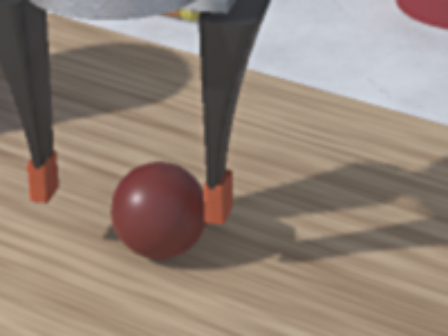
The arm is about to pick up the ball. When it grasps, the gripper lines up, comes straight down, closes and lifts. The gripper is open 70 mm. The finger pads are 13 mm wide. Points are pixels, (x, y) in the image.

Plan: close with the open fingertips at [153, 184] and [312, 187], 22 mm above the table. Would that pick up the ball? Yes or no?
No
